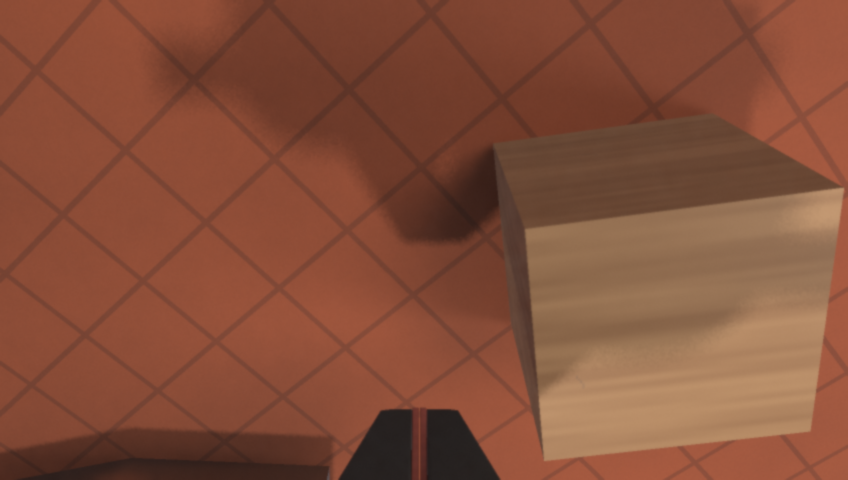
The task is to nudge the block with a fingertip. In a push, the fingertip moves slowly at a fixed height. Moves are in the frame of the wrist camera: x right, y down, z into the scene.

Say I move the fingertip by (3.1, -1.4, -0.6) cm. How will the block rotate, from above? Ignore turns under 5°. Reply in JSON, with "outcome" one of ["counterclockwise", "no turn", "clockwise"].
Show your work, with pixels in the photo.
The push goes from (419, 418) to (584, 352).
In the photo, it goes mostly right.
The center of mass is at (635, 272). Projected to the push's height, it's at (667, 321).
The push's line passes through the center of mass.
Pushing right, through the center of mass, slides it with almost no turn.
Answer: {"outcome": "no turn"}

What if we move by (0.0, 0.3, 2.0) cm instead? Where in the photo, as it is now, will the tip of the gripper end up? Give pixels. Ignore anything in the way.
(420, 405)

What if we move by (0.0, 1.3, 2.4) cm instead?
(420, 444)
